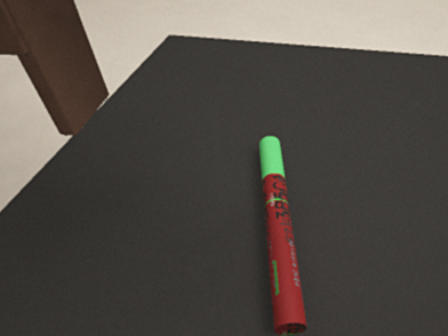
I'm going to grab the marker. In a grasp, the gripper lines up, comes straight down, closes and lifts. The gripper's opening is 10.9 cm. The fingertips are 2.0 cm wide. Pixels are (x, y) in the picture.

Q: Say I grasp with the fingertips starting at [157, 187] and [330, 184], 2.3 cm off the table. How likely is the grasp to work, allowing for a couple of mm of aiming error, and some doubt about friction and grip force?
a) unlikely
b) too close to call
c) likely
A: a
